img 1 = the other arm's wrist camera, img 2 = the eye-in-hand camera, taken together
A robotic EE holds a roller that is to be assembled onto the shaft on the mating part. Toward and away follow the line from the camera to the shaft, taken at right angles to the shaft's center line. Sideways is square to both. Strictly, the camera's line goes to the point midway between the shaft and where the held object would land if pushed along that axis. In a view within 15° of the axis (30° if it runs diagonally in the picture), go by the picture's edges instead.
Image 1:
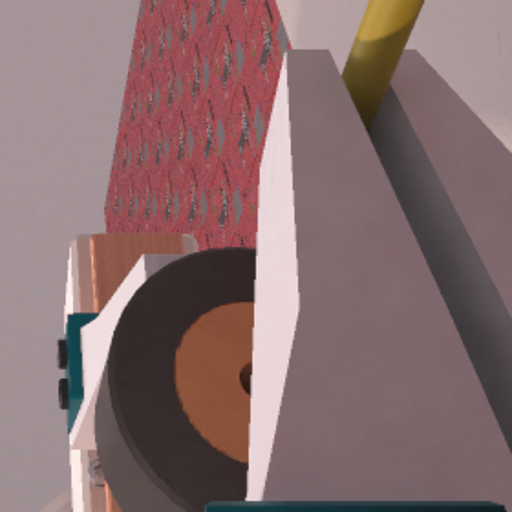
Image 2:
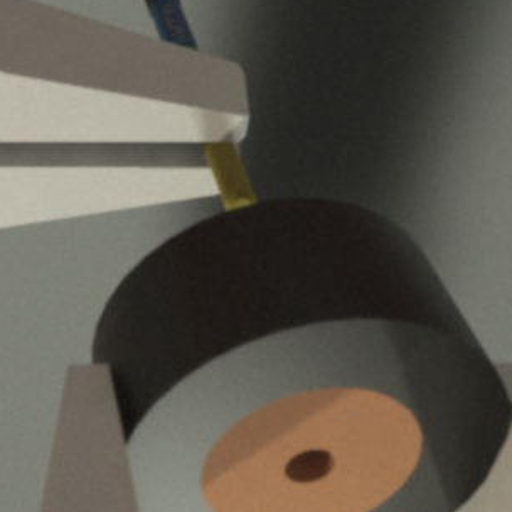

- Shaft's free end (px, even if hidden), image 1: (297, 250)
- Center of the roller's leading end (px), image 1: (259, 380)
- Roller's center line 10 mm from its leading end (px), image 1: (243, 408)
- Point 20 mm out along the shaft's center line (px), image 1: (265, 330)
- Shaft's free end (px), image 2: (241, 206)
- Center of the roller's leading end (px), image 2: (259, 336)
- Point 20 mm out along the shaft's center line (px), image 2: (277, 299)
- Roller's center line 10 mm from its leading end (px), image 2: (283, 398)
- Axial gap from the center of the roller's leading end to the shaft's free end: 26.6 mm
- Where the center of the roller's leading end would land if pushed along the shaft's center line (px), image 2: (214, 208)
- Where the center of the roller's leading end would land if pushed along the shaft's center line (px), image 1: (301, 279)

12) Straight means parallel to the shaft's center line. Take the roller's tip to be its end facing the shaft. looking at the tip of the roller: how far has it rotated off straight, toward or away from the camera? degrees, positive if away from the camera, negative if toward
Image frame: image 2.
-2°

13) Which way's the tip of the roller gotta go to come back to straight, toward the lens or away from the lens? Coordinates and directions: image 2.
Away

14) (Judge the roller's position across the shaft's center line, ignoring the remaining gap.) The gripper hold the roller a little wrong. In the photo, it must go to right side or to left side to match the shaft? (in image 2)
Right side

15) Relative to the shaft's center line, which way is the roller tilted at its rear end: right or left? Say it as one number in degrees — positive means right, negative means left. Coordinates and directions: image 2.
1
